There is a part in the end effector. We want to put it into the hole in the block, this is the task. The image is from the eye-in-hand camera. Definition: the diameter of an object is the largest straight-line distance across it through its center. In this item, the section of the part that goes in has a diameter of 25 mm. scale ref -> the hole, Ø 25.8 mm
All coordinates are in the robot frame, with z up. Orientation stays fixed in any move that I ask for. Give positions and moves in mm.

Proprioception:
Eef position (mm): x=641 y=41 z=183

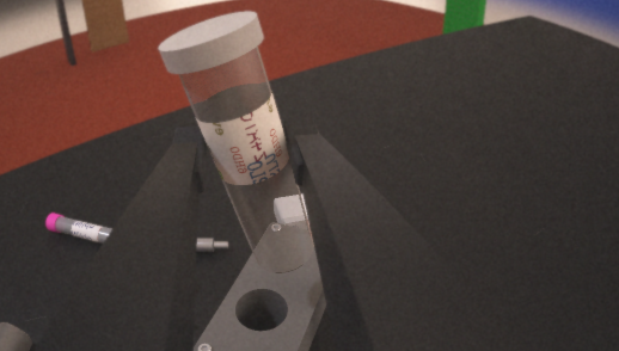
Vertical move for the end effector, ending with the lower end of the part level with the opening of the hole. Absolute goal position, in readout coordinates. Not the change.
x=641 y=41 z=143
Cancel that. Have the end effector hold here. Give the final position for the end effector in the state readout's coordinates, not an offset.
x=641 y=41 z=183
